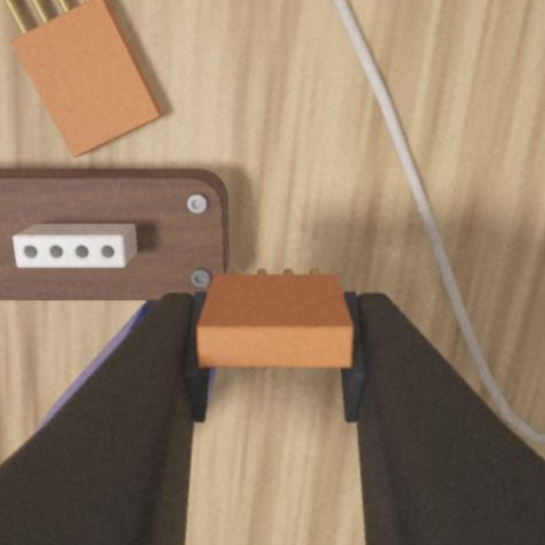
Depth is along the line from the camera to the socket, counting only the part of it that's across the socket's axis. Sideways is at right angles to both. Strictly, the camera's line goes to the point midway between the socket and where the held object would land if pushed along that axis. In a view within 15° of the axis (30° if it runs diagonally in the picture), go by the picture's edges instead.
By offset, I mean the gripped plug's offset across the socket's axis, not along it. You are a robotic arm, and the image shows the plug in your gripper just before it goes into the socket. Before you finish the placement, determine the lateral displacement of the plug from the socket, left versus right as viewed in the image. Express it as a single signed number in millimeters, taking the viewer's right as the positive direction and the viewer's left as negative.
+36.2 mm
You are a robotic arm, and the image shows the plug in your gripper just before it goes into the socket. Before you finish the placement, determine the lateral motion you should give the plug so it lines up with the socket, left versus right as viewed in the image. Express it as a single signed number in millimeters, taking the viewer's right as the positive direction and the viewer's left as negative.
-36.2 mm
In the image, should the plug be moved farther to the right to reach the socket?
No
